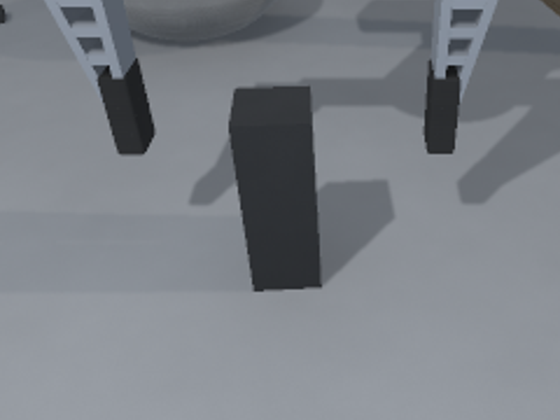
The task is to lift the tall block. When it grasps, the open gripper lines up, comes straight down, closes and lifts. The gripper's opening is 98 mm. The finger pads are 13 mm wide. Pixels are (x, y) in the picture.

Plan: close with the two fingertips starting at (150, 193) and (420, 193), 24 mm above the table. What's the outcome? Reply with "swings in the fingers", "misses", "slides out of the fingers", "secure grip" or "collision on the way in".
secure grip
